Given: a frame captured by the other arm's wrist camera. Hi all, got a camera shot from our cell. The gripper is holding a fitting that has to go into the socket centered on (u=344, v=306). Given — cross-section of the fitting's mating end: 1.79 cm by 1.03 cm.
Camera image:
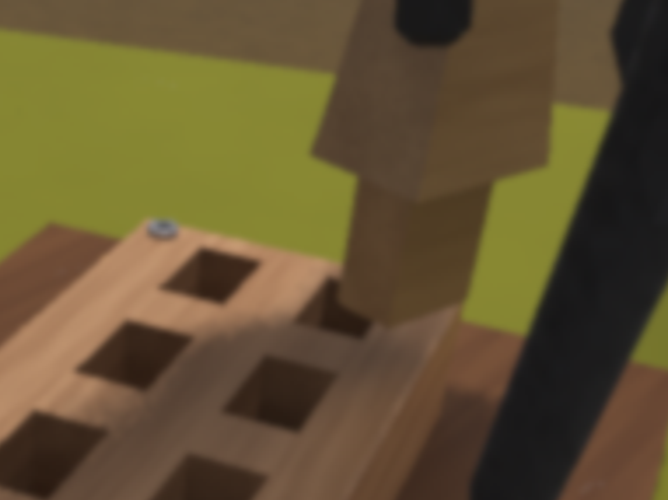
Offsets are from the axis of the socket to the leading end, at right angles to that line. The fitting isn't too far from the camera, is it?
No, it isn't.
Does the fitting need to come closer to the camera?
No.
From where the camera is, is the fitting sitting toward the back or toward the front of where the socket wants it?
front
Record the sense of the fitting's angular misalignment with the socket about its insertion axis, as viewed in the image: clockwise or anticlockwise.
clockwise
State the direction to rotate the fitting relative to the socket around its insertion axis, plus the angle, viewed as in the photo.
counterclockwise, 27°
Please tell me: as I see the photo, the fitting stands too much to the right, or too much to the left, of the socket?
Too much to the right
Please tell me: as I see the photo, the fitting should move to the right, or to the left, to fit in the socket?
To the left
